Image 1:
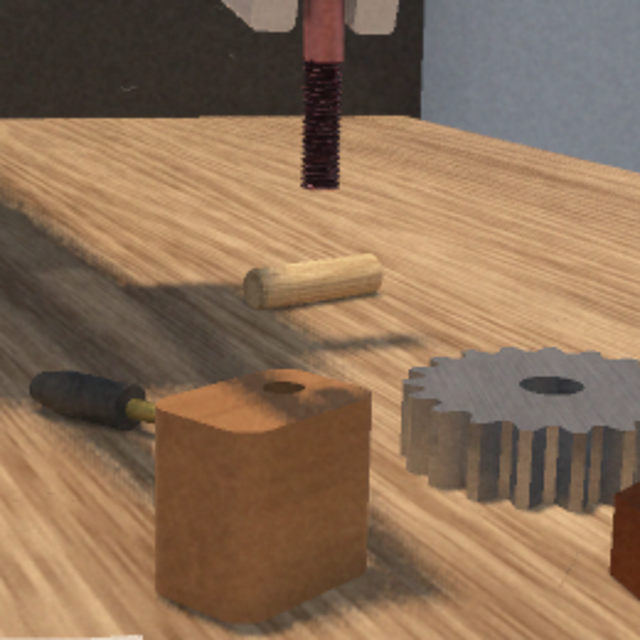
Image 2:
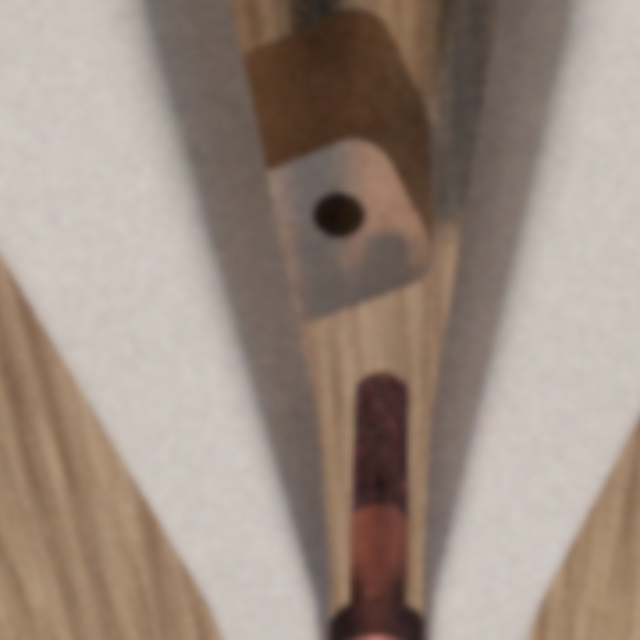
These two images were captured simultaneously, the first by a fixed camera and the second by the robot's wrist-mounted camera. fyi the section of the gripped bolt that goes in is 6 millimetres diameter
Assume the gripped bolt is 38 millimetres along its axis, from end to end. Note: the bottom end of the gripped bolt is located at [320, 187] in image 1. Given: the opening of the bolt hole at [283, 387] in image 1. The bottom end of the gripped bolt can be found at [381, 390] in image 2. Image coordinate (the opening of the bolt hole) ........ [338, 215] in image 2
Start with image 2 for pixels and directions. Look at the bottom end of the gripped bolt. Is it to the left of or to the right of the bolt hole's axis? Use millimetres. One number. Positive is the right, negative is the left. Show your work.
Leading end at [381, 390], bolt hole at [338, 215]
Gap along the axis ≈ 30.6 mm
Pushed straight in, it lands at [381, 216]
Its miss has a component of 42.2 px to the right
Scale that way ≈ 8.38 px/mm
Offset = 42.2 / 8.38 = 5.0 mm
=> 5.0
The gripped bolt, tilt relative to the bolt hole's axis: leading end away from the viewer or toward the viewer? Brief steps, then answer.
If it were straight, the gripped bolt would be seen about 42° from end-on
It's seen about 43° from end-on
Its tail end leans 43 - 42 = 1° away from the viewer, so its leading end points toward the viewer
=> toward
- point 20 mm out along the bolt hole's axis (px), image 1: [286, 258]
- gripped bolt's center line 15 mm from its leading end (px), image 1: [322, 87]
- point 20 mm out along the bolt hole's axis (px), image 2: [336, 325]
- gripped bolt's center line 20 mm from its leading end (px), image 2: [379, 531]
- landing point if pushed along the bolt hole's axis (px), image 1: [314, 384]
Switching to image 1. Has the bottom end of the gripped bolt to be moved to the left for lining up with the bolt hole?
yes
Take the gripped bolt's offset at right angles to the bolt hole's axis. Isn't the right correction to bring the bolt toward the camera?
Yes
